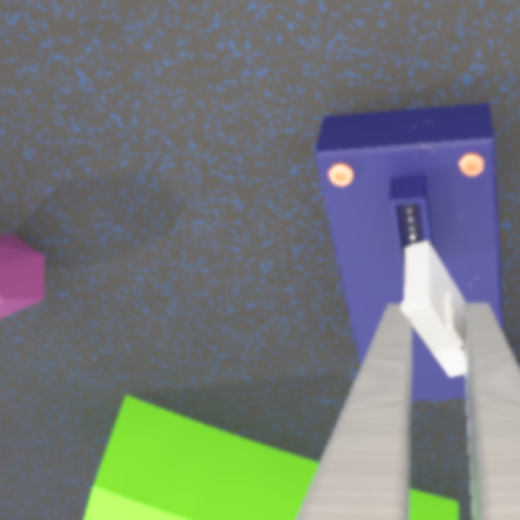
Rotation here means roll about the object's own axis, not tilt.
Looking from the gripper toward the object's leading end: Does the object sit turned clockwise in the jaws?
no
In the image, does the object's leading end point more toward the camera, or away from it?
away
